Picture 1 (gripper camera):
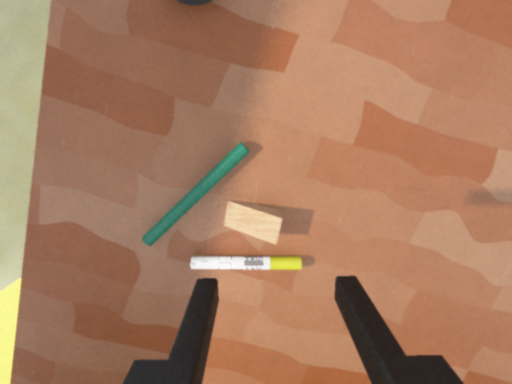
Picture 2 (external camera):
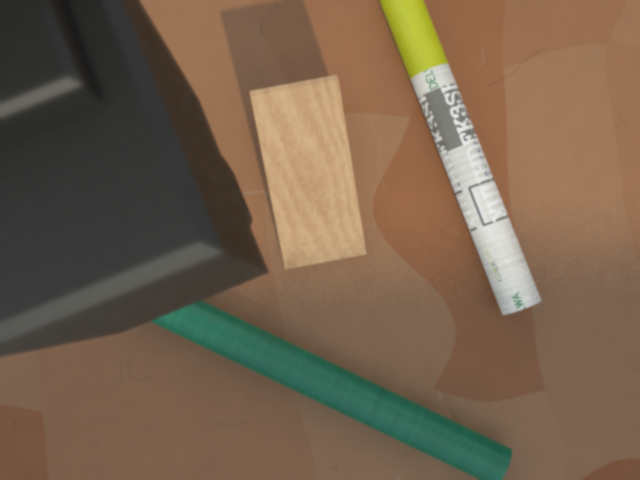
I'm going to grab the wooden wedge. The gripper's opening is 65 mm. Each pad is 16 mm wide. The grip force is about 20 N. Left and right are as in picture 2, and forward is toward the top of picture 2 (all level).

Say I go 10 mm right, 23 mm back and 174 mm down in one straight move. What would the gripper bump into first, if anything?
Nothing
